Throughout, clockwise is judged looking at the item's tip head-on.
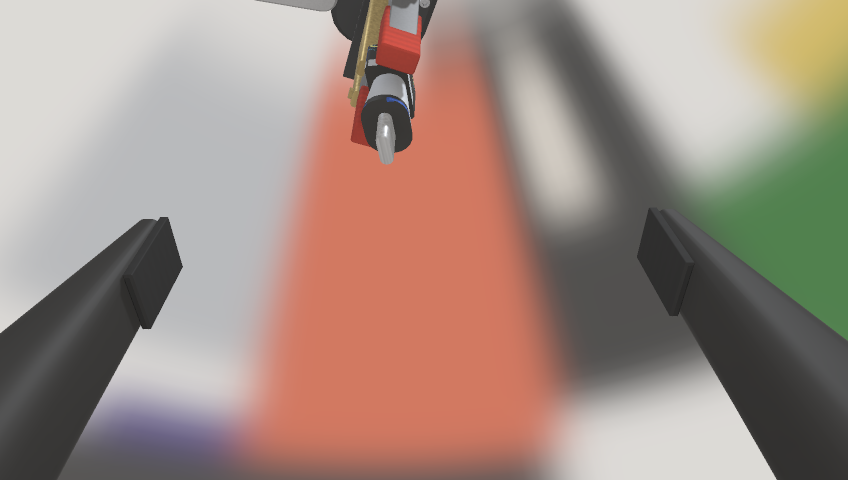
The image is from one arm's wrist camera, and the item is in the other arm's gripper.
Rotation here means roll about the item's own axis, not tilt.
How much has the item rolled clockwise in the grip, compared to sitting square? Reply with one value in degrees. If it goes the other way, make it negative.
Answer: -26
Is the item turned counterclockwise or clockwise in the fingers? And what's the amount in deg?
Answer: Counterclockwise, 26 degrees
